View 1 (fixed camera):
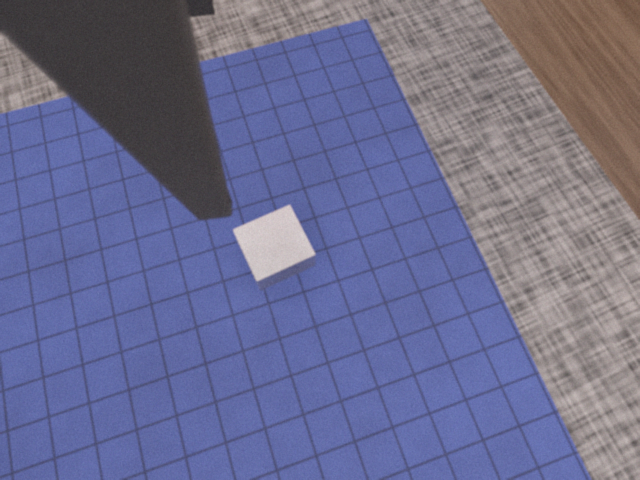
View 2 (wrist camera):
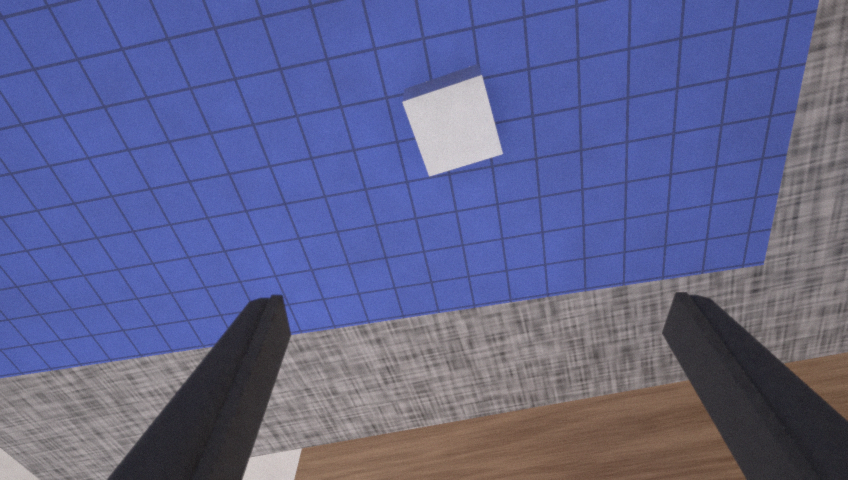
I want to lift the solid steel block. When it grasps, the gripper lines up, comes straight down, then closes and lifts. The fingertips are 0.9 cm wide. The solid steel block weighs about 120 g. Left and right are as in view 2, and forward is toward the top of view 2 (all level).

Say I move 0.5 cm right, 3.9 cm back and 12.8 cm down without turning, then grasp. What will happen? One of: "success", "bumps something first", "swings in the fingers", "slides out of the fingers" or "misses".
misses
